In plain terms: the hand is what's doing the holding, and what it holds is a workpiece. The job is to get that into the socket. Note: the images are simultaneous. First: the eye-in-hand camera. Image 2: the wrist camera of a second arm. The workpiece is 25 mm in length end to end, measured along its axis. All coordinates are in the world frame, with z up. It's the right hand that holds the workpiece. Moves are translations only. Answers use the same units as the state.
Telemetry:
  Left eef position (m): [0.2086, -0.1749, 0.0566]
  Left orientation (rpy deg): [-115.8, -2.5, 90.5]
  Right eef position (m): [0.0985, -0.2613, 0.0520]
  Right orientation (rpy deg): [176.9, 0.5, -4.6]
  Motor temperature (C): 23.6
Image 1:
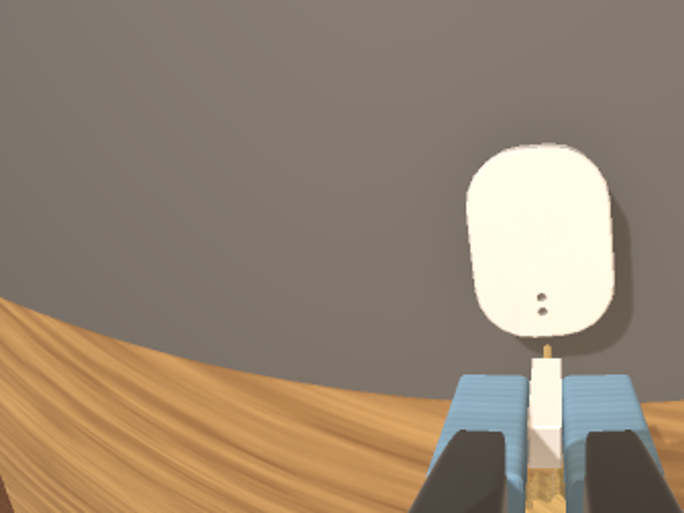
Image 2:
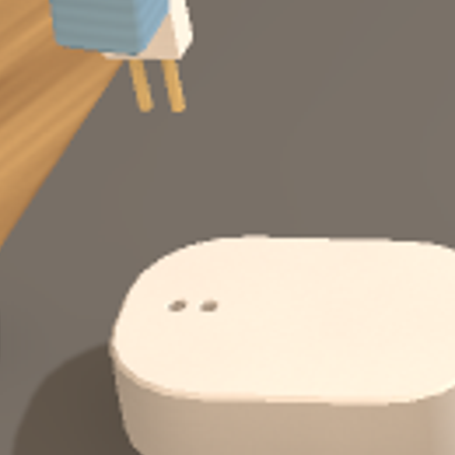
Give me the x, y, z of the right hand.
[0.0985, -0.2613, 0.0520]

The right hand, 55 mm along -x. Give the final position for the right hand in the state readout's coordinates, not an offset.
[0.0435, -0.2613, 0.0520]
